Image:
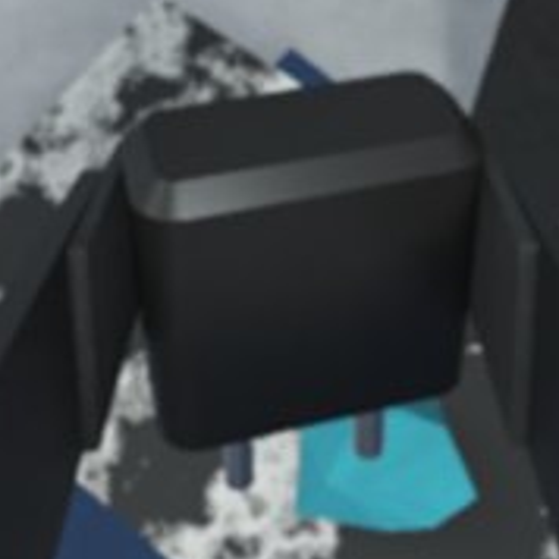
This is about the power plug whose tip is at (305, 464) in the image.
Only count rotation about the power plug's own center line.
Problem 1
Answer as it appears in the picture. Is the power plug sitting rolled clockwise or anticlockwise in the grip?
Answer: Anticlockwise

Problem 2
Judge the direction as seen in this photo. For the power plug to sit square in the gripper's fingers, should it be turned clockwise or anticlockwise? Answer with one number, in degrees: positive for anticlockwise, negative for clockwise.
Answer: -15

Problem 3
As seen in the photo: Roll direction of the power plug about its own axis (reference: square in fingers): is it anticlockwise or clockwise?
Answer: Anticlockwise

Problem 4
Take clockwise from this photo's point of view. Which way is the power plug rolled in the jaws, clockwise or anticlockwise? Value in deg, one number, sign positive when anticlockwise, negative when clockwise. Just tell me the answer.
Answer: 15
